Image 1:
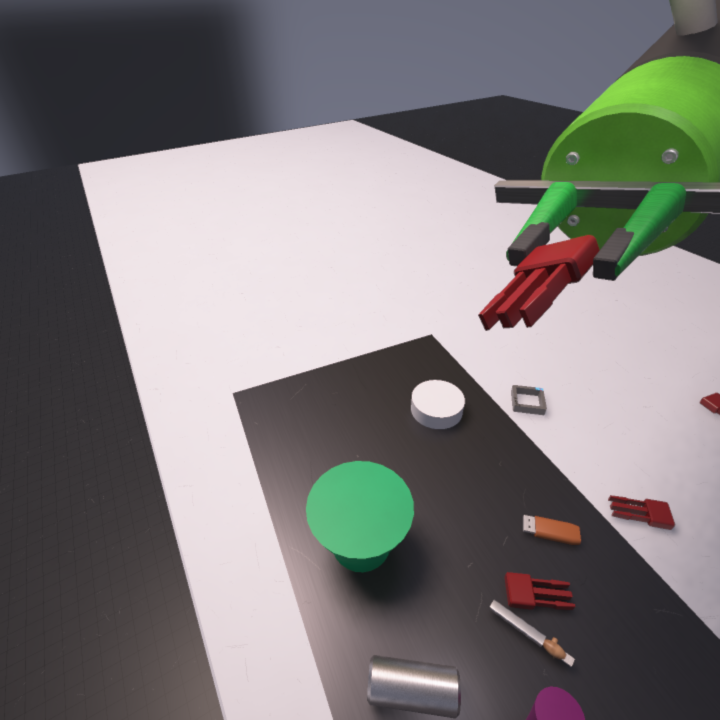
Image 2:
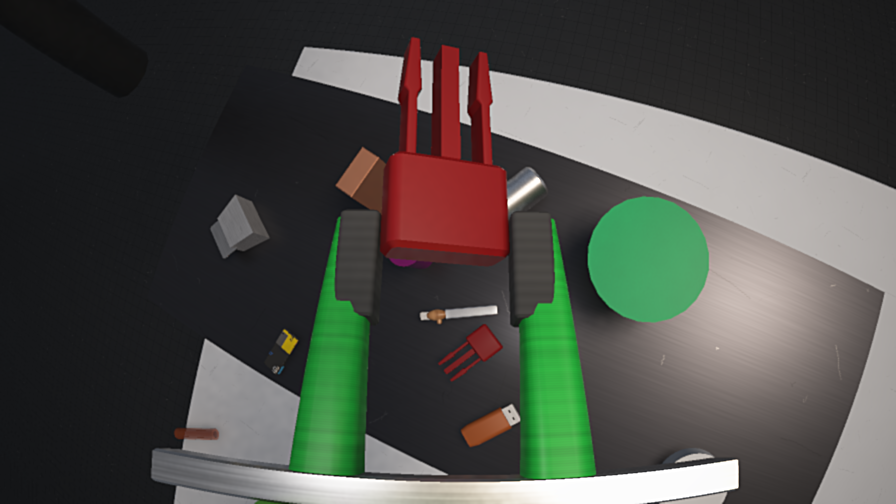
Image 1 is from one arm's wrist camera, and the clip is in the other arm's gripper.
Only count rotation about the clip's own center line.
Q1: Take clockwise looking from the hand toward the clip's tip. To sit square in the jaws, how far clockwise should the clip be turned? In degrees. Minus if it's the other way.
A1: -20

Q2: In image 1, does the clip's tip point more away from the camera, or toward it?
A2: Toward
